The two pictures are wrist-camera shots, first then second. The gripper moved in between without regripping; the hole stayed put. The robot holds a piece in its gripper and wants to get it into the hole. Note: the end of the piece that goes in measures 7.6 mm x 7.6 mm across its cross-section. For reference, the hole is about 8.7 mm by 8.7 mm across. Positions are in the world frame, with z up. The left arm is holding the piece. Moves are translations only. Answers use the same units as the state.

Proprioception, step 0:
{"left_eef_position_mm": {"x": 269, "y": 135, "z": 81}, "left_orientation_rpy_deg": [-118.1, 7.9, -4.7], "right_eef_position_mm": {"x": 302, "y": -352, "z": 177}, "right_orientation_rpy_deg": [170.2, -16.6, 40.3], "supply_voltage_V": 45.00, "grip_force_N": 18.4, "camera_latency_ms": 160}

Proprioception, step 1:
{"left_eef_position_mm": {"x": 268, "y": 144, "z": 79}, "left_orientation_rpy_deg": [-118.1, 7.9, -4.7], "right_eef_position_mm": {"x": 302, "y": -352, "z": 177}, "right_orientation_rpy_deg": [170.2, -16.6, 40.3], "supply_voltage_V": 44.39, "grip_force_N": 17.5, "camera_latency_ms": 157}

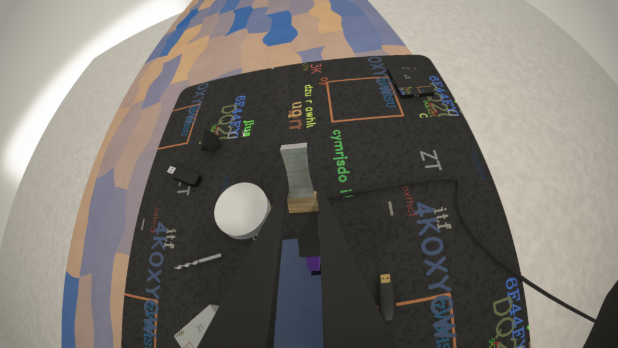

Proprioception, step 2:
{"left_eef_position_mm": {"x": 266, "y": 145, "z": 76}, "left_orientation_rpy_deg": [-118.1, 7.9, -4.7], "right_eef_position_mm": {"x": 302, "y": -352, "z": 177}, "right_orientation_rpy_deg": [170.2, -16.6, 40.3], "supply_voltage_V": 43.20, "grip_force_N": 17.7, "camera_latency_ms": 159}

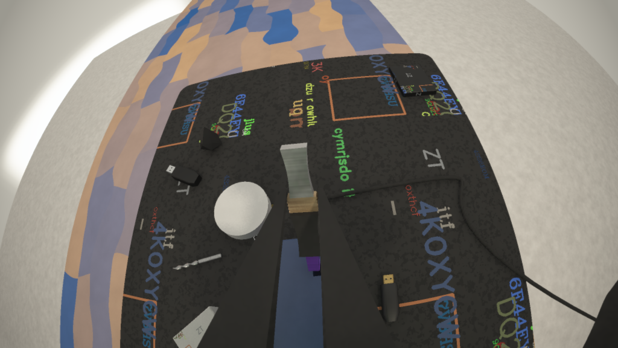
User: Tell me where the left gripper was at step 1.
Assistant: {"x": 268, "y": 144, "z": 79}
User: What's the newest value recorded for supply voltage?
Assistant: 43.20 V
